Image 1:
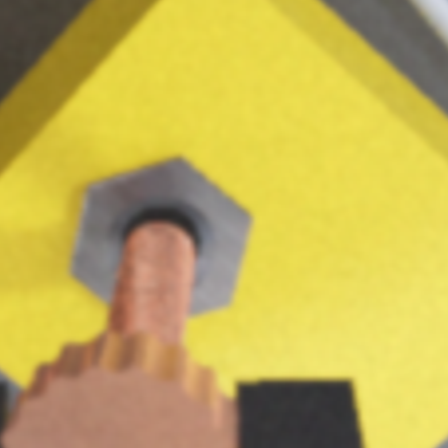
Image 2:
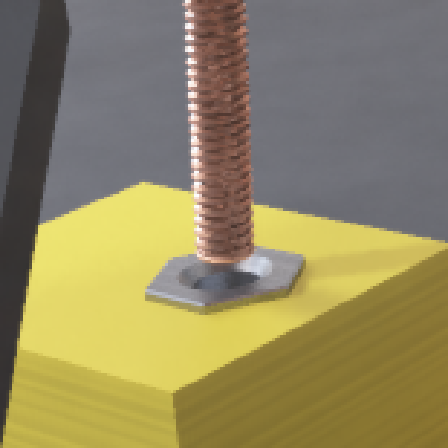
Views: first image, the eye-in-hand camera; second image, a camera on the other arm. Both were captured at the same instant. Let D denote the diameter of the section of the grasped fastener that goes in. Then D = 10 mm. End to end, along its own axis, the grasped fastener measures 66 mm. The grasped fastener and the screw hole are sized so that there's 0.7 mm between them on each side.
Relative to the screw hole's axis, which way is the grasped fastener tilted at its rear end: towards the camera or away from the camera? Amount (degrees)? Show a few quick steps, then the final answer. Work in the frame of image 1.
If it were straight, the grasped fastener would be seen about 21° from end-on
It's seen about 20° from end-on
Its rear end leans 21 - 20 = 1° towards the camera, so its tip points away from the camera
So: towards, 1°
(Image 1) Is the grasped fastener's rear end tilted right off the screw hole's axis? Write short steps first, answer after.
Tip at [158, 256]
50 mm back along its center line: [130, 408]
If it were straight, that would be at [164, 423]
The difference has a component of 33.0 px left
At about 9.29 px/mm, that's 33.0 / 9.29 = 3.6 mm
Its rear end leans asin(3.6 / 50) = 4° that way, so its tip points right
So: no
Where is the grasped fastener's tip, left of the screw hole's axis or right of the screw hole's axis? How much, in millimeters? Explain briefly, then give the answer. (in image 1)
Tip at [158, 256], screw hole at [160, 248]
Gap along the axis ≈ 3.1 mm
Pushed straight in, it lands at [158, 248]
Its miss has a component of 2.5 px left
Scale that way ≈ 7.18 px/mm
Offset = 2.5 / 7.18 = 0.3 mm
So: left, 0.3 mm
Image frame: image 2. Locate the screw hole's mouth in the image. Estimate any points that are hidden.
[225, 272]
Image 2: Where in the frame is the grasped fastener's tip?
[225, 253]
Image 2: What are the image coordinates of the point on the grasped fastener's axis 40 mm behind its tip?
[215, 13]
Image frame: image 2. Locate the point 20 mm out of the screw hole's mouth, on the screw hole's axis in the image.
[211, 153]
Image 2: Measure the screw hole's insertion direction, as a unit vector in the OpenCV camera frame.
[0.10, 0.98, 0.15]
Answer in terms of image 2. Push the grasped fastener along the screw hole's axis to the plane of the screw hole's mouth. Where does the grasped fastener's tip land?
[227, 271]
